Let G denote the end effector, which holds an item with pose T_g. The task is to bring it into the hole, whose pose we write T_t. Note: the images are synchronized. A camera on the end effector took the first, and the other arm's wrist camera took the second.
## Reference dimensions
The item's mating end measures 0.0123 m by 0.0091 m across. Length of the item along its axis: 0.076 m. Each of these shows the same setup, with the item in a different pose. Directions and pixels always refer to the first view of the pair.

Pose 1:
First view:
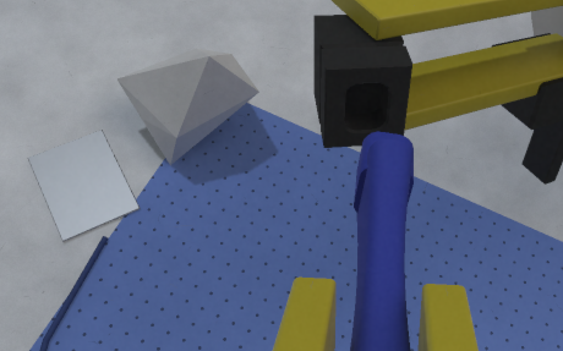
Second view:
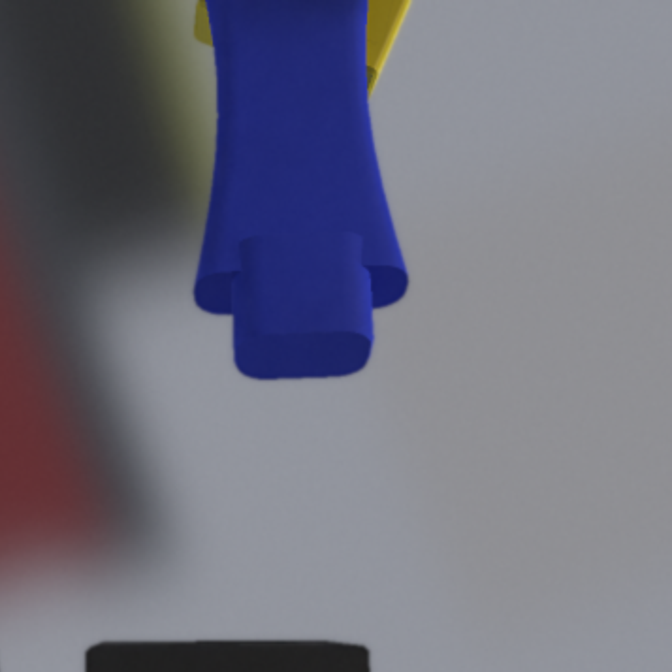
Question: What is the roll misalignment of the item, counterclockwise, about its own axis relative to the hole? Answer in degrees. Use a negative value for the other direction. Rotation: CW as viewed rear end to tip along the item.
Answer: -6
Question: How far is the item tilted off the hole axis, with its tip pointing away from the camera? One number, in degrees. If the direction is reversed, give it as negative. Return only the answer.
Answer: 4
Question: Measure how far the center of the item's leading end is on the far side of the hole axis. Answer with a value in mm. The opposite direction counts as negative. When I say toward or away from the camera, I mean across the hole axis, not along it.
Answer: -8
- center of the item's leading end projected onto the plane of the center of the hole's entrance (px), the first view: [362, 80]

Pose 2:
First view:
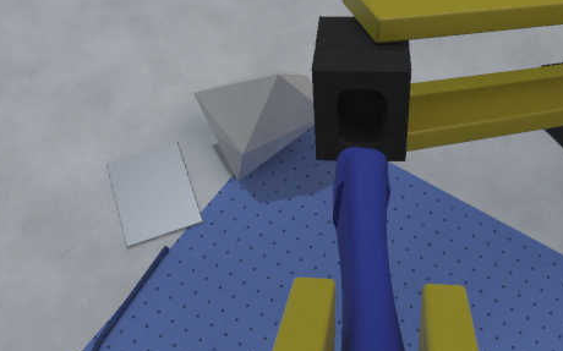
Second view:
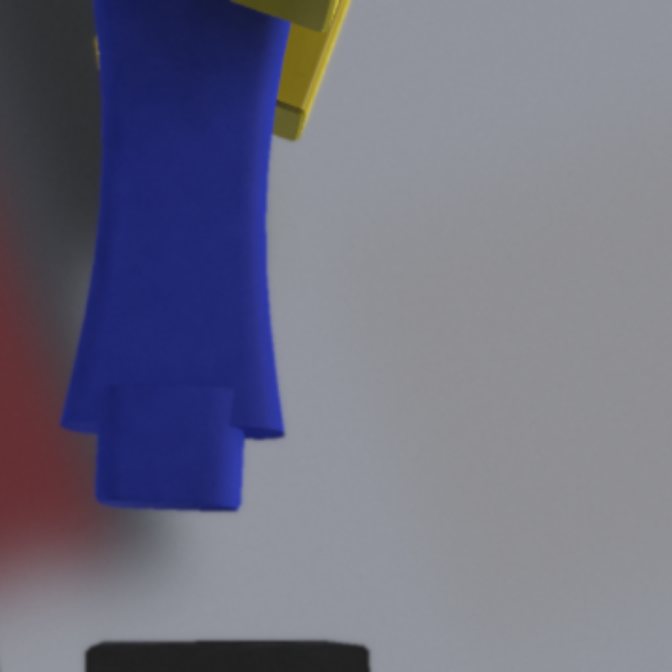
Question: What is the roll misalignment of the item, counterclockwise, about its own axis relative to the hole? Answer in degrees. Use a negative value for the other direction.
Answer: -8
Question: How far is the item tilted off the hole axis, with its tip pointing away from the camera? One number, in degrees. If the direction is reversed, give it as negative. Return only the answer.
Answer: 3
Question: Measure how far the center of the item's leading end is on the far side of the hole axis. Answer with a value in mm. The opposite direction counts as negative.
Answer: 4
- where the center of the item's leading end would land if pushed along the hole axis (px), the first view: [360, 136]
